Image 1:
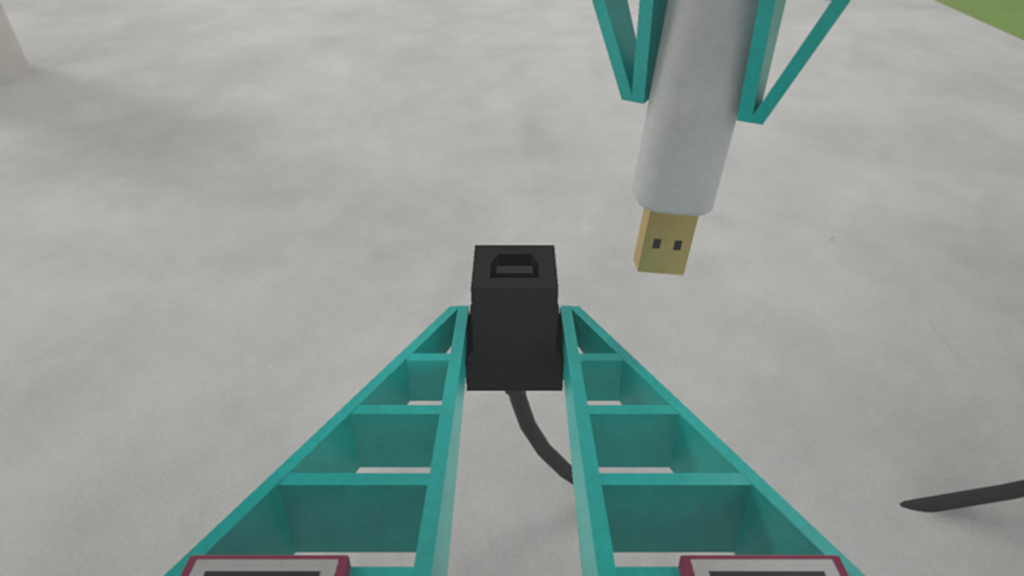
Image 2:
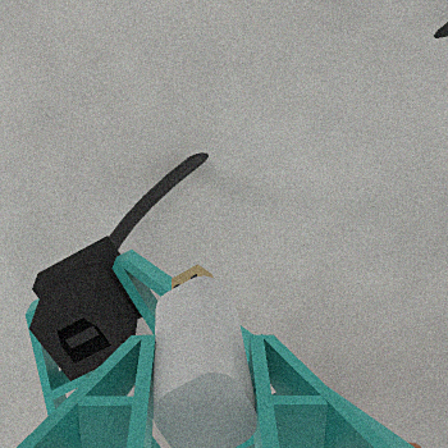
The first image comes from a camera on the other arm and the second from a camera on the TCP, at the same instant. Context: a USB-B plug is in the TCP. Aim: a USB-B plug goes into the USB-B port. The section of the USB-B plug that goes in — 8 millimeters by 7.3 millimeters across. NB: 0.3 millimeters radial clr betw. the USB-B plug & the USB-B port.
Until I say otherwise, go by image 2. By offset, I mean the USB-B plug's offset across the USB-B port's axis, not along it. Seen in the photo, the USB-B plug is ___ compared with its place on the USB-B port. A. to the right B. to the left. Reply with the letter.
A
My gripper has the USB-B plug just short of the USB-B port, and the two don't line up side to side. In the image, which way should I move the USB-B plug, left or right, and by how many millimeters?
Left, 19.7 mm
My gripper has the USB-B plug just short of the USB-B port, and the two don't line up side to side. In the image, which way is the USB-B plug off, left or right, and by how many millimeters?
Right, 19.7 mm
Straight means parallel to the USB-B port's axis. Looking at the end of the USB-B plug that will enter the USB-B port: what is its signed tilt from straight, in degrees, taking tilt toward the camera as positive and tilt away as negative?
-7°
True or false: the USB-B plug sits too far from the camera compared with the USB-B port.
False
